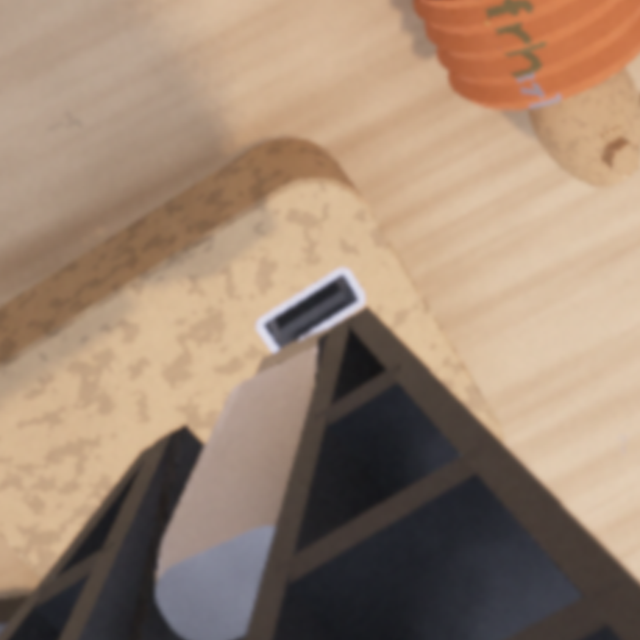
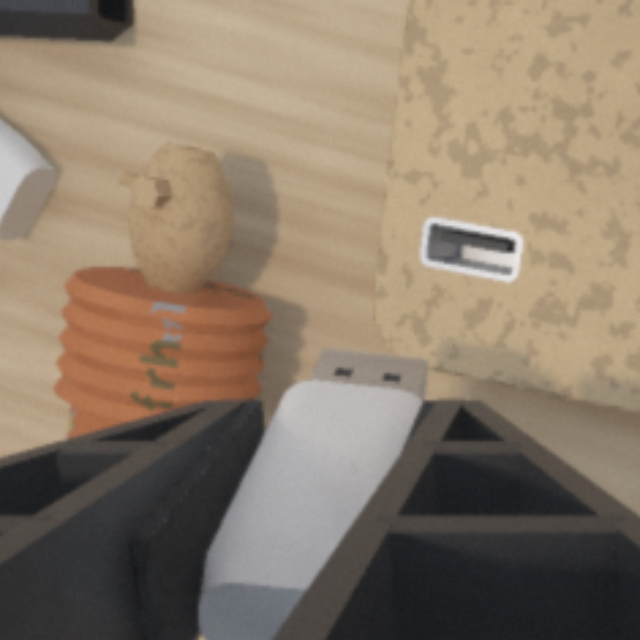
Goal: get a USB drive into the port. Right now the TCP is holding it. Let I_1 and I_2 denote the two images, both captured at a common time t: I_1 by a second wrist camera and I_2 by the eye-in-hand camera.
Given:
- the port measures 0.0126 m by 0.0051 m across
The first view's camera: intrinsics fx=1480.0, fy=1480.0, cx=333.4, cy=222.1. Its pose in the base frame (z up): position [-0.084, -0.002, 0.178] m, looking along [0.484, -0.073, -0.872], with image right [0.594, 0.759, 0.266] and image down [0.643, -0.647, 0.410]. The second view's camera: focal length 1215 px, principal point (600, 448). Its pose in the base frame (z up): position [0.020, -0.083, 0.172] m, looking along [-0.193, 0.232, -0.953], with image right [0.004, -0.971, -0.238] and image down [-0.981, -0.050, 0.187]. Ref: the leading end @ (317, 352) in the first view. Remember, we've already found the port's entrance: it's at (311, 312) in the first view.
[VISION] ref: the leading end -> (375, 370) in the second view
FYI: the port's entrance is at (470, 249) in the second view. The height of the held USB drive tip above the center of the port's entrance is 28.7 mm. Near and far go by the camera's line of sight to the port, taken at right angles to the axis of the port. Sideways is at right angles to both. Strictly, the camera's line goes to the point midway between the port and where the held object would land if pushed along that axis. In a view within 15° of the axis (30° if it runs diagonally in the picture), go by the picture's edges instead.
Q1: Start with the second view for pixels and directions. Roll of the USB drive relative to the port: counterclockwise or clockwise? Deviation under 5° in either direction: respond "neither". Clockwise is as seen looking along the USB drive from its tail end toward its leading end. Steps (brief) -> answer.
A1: Across its leading end, its midline runs from (323, 364) to (427, 375)
Matched to the port, that would run from (323, 364) to (427, 376)
So it's rolled about 0°
Answer: neither
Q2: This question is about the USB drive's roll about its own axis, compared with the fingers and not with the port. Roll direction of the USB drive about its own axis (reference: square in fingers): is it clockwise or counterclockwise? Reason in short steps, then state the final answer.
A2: Across its leading end, its midline runs from (323, 364) to (427, 375)
Square in the fingers, that would run from (323, 370) to (427, 370)
So it's rolled about 7° clockwise
Answer: clockwise
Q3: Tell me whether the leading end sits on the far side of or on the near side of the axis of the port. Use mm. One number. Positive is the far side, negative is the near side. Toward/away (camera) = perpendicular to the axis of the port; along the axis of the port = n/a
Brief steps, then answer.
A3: The second view: leading end at (375, 370), port at (470, 249)
The first view: leading end at (317, 352), port at (311, 312)
Let g be the gap along the axis, d the offset away from the second view's camera, and s the offset downward in the second view
s ≈ 12.3 mm
In the second view it looks 12.3 mm out along the axis: 0.34 g + 0.94 d - 0.1 s = 12.3
In the first view it looks 4.2 mm out along the axis: 0.53 g - 0.36 d - 0.77 s = 4.2
Solving: g = 28.6 mm, d = 4.1 mm
Answer: +4.1
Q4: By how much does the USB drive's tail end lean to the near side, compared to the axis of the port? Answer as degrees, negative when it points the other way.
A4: +10
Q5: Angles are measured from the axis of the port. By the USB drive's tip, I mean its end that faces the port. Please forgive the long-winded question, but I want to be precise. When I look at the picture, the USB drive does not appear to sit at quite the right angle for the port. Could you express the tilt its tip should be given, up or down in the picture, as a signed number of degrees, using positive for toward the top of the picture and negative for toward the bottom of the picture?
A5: -21°
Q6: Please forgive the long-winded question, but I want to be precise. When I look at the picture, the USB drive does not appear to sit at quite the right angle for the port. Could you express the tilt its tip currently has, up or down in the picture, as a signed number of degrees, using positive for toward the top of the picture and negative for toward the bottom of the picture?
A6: +21°
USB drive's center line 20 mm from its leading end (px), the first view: (289, 434)
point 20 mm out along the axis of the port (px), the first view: (354, 390)
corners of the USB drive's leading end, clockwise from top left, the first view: (260, 357), (355, 312), (375, 346), (280, 391)
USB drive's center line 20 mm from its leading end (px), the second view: (343, 458)
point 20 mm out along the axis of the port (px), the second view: (414, 254)
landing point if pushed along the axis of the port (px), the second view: (461, 344)
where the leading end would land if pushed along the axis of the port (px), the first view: (258, 241)
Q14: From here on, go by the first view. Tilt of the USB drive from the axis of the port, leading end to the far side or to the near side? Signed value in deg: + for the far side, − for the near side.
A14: +16
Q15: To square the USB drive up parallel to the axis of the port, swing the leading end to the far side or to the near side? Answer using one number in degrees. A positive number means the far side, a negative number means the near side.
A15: -16
